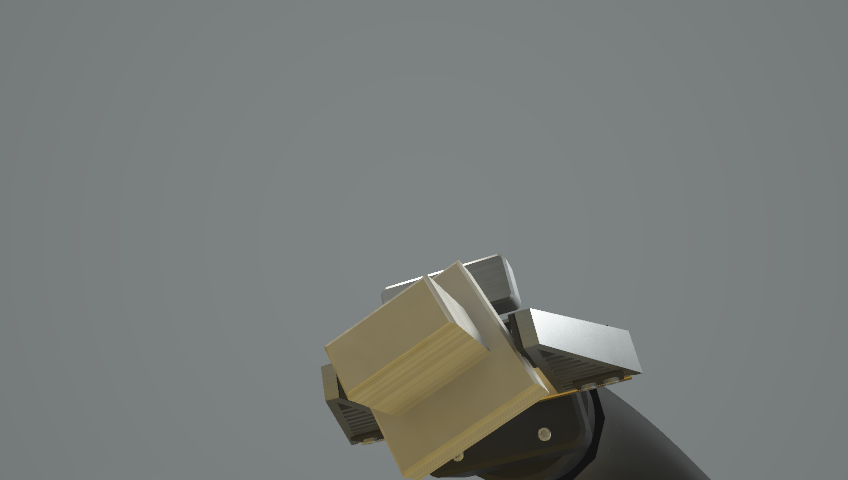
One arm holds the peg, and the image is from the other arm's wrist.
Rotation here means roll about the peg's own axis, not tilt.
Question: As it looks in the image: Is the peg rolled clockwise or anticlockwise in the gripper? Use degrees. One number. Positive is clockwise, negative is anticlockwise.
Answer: -19
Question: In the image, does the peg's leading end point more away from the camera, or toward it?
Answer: toward
